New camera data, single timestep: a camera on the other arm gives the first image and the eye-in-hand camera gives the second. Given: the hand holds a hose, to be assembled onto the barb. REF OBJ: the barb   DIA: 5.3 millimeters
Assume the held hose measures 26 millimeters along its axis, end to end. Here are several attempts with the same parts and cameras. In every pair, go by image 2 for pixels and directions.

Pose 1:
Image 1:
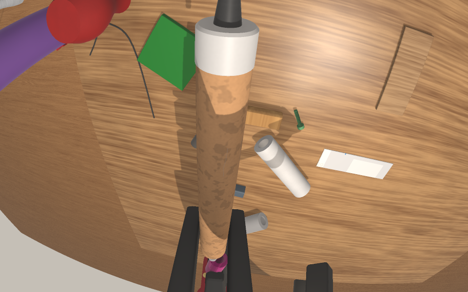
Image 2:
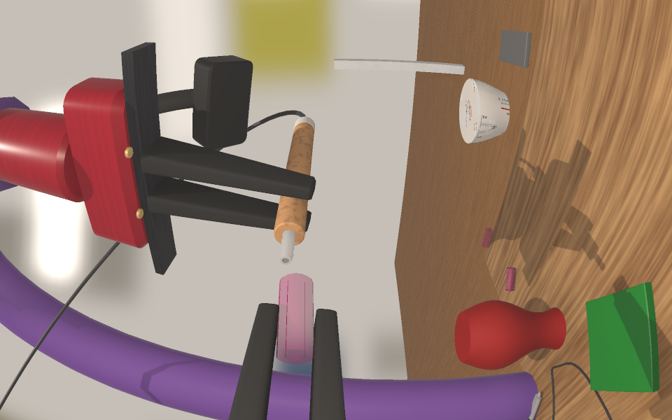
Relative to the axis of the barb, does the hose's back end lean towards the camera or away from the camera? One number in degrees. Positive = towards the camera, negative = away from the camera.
-7
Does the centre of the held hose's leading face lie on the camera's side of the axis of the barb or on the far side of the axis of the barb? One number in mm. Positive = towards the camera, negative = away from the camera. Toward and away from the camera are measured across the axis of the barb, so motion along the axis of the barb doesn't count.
3.9
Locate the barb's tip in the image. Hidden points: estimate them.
[285, 260]
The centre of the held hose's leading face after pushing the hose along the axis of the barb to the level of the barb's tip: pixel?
[298, 254]
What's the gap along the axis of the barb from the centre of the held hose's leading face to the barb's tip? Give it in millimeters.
13.5 mm

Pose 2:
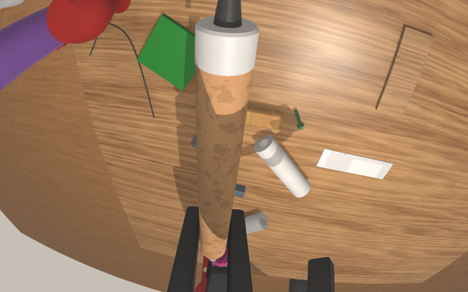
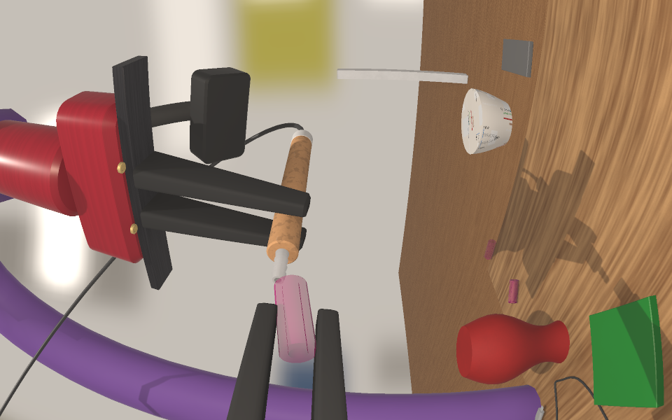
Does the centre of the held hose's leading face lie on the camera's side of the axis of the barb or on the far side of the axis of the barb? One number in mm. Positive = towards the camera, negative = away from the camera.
5.1
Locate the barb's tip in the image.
[277, 280]
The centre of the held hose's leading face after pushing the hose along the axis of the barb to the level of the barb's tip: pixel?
[292, 272]
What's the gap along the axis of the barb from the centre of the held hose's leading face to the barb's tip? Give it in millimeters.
6.4 mm
